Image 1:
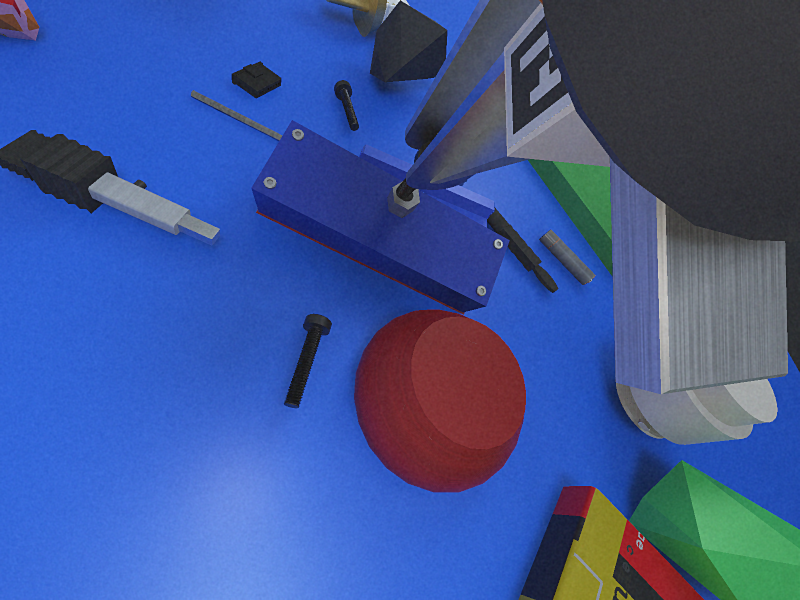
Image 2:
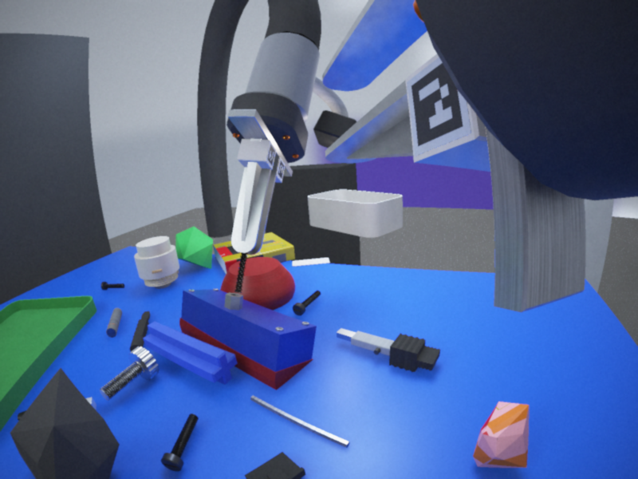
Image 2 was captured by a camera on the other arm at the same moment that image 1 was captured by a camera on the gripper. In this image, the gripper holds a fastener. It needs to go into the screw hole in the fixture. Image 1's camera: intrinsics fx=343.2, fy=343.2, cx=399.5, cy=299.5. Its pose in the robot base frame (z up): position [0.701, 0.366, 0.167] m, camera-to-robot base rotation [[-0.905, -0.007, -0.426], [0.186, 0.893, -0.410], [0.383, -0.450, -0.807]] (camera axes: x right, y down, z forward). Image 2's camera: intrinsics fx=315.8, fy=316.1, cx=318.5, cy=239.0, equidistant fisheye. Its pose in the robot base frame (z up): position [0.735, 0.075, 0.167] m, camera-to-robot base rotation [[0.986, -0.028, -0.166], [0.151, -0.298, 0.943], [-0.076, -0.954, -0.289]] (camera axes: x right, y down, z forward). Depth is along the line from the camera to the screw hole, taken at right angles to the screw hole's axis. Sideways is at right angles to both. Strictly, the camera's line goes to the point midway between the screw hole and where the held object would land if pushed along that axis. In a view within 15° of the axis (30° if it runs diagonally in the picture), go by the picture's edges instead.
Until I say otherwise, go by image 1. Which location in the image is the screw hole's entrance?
(406, 194)
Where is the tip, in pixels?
(402, 192)
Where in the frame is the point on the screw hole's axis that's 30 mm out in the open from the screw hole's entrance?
(430, 157)
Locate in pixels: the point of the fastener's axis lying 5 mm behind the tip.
(405, 188)
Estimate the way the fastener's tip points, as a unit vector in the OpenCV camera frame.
[-0.28, 0.00, 0.96]
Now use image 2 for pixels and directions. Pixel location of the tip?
(238, 292)
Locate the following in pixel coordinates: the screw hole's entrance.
(234, 294)
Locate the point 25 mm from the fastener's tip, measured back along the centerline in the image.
(243, 258)
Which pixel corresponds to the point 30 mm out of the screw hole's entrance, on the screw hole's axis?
(238, 254)
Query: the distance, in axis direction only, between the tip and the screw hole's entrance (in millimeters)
2.3 mm
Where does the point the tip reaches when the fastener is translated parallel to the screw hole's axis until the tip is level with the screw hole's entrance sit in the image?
(237, 295)
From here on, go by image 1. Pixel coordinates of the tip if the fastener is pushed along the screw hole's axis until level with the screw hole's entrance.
(400, 194)
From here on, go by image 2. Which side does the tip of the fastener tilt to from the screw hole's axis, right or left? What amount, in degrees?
Left, 3°
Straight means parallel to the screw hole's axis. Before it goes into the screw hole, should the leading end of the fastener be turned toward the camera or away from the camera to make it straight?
away
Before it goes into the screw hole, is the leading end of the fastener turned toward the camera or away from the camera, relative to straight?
toward
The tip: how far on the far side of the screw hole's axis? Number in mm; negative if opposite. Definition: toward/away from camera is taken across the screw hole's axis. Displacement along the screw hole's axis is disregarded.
-0.8
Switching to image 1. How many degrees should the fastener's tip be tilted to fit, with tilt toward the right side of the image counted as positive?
5°
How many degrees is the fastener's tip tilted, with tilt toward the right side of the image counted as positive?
-5°
